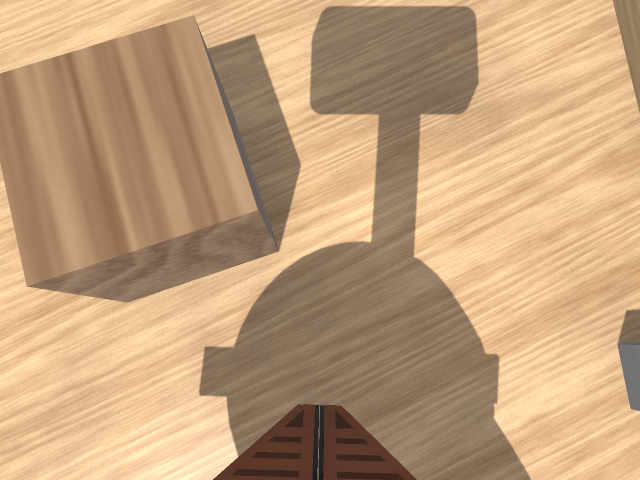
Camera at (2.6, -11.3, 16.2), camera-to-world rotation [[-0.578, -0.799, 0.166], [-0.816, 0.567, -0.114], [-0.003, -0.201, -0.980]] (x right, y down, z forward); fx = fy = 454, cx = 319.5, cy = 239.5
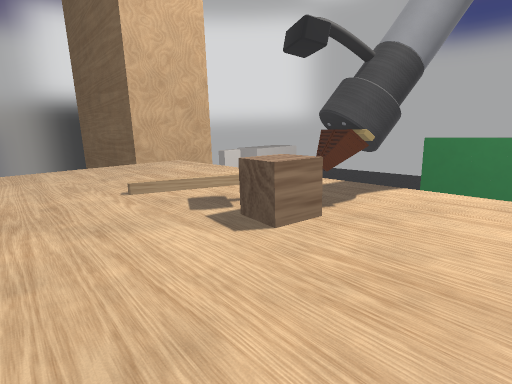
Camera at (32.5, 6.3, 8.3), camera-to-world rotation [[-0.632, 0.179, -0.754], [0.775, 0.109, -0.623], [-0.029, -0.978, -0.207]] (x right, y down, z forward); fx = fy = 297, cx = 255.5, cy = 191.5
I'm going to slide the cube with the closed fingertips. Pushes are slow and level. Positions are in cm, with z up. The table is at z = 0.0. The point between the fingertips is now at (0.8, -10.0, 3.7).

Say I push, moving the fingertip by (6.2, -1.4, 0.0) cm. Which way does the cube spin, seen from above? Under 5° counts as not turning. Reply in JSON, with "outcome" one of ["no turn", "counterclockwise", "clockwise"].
{"outcome": "counterclockwise"}

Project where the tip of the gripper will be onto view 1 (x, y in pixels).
(234, 207)

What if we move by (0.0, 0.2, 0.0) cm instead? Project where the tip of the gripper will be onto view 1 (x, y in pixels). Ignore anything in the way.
(312, 428)
